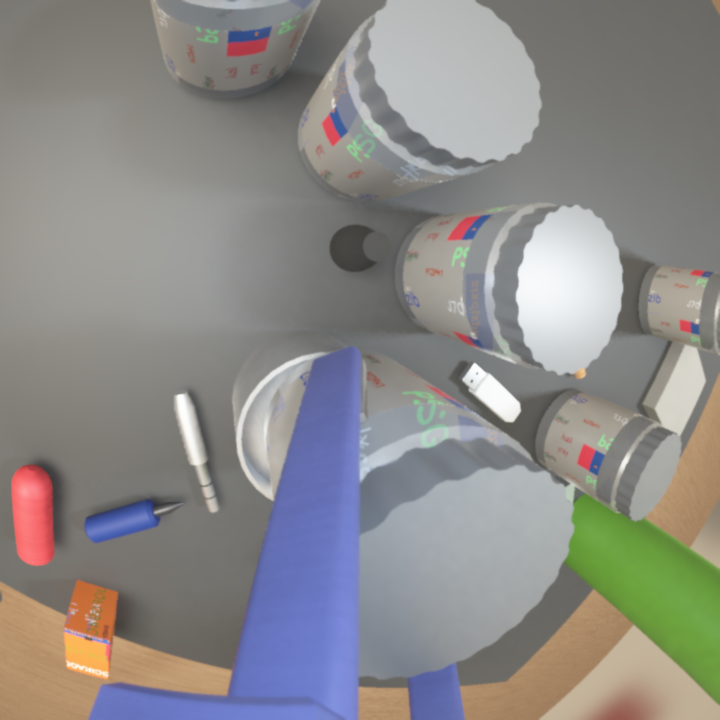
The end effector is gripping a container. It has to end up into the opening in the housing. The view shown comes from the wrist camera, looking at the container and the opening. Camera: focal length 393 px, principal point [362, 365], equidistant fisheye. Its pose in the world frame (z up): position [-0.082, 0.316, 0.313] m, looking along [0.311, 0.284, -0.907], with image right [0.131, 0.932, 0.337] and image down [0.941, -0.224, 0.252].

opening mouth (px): [325, 438]
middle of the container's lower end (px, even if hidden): [346, 428]
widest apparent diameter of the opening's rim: 164 px
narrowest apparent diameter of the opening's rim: 144 px
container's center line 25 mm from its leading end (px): [366, 458]
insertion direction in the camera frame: [-0.34, -0.25, 0.91]
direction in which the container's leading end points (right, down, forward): [-0.29, -0.25, 0.93]
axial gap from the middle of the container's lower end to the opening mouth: 1.7 mm
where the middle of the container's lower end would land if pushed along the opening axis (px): [345, 426]

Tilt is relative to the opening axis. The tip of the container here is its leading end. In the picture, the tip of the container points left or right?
right

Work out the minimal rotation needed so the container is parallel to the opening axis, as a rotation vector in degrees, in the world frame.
[-3, 1, 0]

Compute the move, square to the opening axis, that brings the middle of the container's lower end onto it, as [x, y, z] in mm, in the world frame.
[2.6, -8.5, 0.0]

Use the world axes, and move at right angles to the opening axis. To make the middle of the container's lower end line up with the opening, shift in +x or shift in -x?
+x

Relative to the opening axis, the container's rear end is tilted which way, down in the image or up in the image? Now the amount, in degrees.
up, 1°

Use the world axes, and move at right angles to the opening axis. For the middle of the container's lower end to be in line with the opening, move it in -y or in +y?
-y

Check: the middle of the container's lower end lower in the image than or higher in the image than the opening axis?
higher

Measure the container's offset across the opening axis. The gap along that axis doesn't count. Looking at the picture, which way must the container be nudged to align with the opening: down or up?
Down
